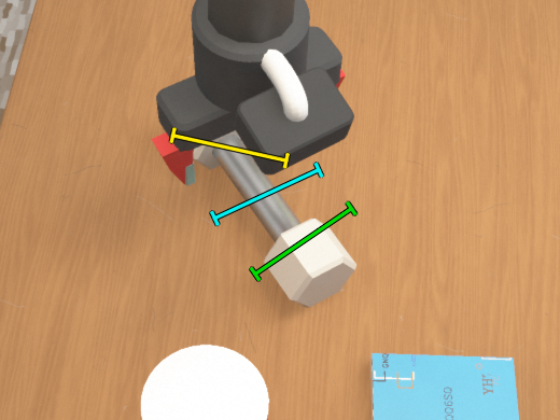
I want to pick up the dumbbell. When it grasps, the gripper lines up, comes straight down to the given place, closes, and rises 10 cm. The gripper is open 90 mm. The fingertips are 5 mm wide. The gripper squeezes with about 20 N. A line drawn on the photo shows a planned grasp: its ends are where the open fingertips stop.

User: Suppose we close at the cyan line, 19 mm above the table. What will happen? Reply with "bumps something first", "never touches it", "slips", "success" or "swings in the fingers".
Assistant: success
